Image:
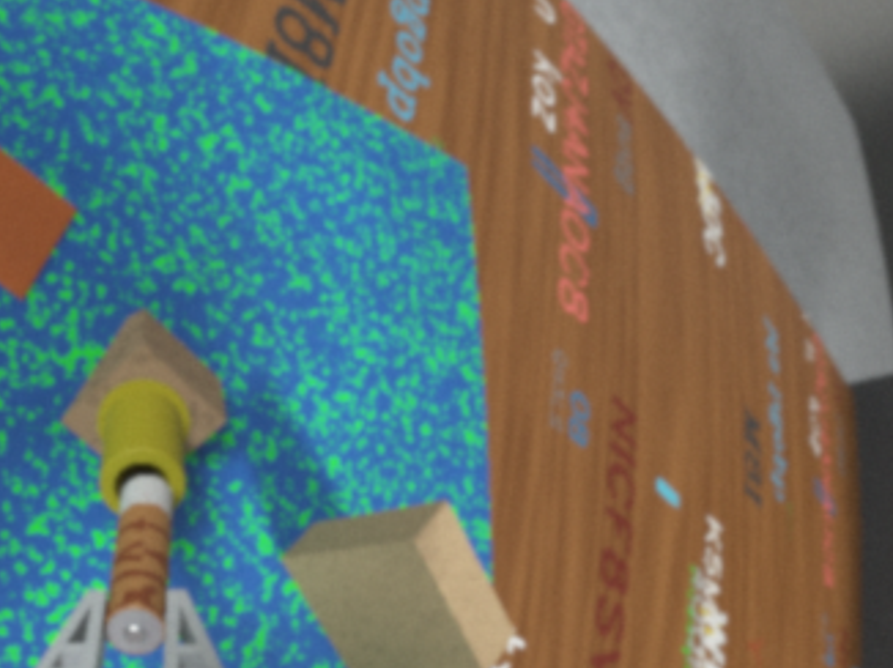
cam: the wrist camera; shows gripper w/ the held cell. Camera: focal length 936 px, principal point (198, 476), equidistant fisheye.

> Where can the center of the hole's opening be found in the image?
(142, 486)
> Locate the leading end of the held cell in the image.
(147, 497)
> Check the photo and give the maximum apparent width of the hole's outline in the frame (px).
57 px
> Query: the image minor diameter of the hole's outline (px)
48 px
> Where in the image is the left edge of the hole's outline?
(113, 486)
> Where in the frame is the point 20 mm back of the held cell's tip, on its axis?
(142, 551)
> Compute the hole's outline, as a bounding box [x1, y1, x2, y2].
[113, 462, 170, 510]
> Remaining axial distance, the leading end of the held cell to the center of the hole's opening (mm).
6.1 mm
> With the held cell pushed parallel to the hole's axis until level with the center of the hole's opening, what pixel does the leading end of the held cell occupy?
(147, 481)
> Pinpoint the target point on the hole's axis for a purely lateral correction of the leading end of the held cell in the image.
(141, 502)
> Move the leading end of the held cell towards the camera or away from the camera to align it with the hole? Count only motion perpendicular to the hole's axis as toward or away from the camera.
away
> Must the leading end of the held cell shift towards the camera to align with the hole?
no
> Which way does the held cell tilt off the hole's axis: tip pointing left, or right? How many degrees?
right, 2.3 degrees
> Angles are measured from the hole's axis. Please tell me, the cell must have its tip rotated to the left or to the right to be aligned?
To the left.
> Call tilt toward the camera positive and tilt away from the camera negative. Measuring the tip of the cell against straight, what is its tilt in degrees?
-1.6°
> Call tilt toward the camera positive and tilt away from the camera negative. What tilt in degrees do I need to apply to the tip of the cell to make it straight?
+1.6°
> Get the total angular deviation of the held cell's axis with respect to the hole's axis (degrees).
2.8 degrees
